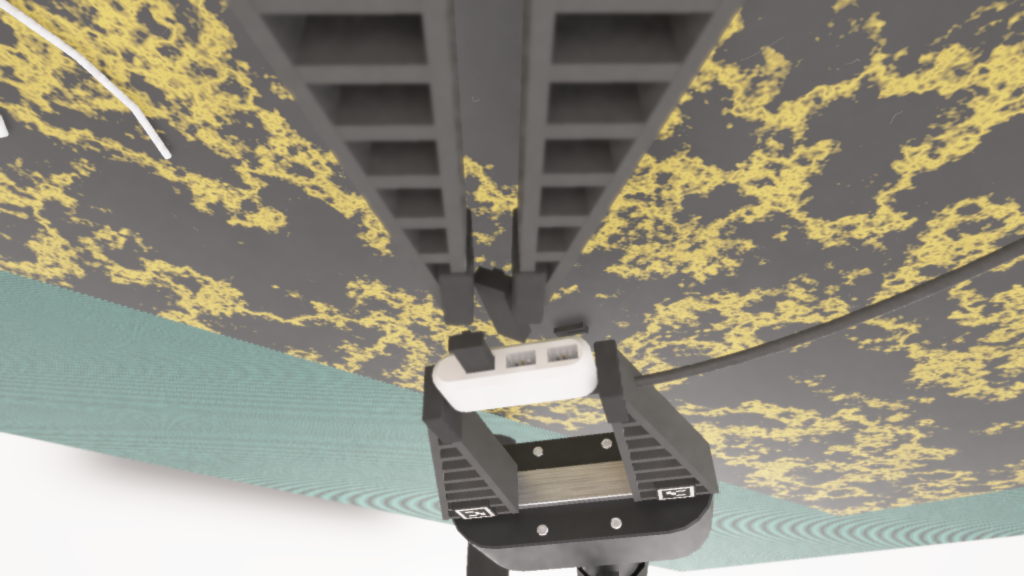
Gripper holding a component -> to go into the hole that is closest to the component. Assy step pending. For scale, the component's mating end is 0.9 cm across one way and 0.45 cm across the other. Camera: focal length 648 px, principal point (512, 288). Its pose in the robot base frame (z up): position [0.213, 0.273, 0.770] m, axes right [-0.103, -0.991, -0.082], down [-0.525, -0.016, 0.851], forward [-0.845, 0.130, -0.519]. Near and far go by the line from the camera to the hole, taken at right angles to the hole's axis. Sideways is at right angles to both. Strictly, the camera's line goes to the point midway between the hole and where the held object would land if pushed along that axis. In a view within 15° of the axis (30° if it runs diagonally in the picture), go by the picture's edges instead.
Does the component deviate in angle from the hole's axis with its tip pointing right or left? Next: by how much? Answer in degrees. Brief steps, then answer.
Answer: Tip at (514, 333)
20 mm back along its center line: (497, 293)
If it were straight, that would be at (496, 296)
The difference has a component of 1.8 px right
At about 3.82 px/mm, that's 1.8 / 3.82 = 0.5 mm
Its back end leans asin(0.5 / 20) = 1° that way, so its tip points left
Answer: 1° left
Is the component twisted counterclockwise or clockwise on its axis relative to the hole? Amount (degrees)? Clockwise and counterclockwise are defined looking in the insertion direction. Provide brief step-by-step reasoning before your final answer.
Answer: Across its tip, its midline runs from (511, 339) to (518, 326)
Matched to the hole, that would run from (515, 339) to (514, 326)
So it's rolled about 31° clockwise
Answer: 31° clockwise
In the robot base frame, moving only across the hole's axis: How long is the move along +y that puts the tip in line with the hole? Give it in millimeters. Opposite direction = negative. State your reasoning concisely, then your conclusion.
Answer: Move right ≈ -1.8 mm, along [0.11, -0.88, -0.47]
Move to the far side ≈ 1.5 mm, along [-0.08, 0.46, -0.88]
y: -1.8 × -0.88 + 1.5 × 0.46 = 2.3 mm
Answer: 2.3
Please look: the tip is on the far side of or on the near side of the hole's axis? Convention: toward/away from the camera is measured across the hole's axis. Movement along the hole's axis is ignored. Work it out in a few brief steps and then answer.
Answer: Tip at (514, 333), hole at (520, 359)
Gap along the axis ≈ 17.4 mm
Pushed straight in, it lands at (528, 360)
Its miss has a component of 4.2 px to the near side
Scale that way ≈ 2.82 px/mm
Offset = 4.2 / 2.82 = 1.5 mm
Answer: Near side
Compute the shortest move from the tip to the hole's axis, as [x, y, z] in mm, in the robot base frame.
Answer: [-0.3, 2.3, -0.5]
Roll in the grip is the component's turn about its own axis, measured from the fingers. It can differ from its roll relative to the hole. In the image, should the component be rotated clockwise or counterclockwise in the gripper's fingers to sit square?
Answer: counterclockwise
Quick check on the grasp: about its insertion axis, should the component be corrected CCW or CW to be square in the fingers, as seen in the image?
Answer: CCW
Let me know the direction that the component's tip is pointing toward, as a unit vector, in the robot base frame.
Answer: [-0.99, -0.14, 0.06]
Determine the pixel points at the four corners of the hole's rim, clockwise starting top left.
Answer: (505, 354), (535, 349), (536, 364), (506, 368)
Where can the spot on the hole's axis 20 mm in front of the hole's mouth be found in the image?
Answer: (504, 327)
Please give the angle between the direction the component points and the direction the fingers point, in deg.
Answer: 14
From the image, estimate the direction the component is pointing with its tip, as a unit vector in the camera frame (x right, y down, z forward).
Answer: [0.23, 0.58, 0.78]
